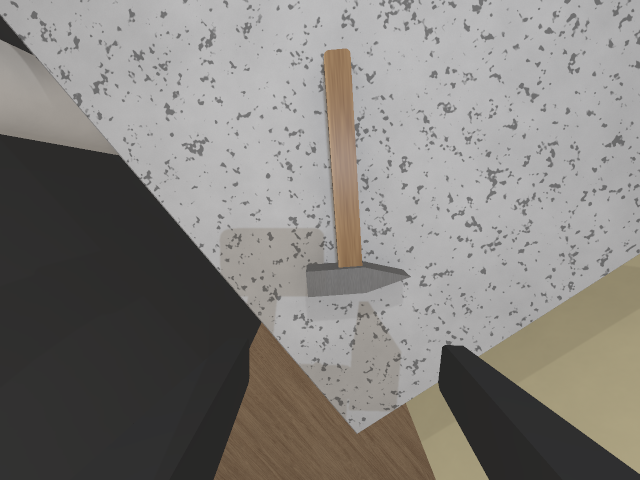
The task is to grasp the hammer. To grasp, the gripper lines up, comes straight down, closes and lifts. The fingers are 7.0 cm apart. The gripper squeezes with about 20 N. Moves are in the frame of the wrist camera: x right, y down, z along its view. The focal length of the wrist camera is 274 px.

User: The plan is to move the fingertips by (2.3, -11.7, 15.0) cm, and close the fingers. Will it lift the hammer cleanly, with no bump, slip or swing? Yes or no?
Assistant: No
